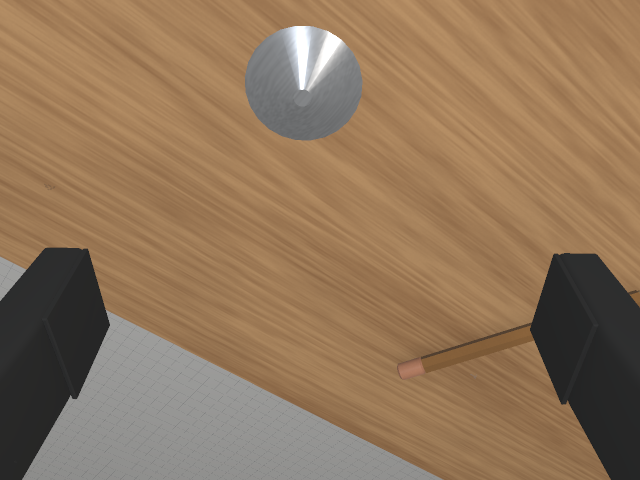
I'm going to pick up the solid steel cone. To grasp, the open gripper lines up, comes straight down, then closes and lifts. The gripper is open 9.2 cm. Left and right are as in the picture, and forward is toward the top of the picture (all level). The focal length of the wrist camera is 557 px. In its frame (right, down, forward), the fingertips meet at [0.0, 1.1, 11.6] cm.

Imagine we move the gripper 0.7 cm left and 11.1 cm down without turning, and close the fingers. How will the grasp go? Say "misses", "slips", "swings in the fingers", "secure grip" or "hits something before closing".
slips
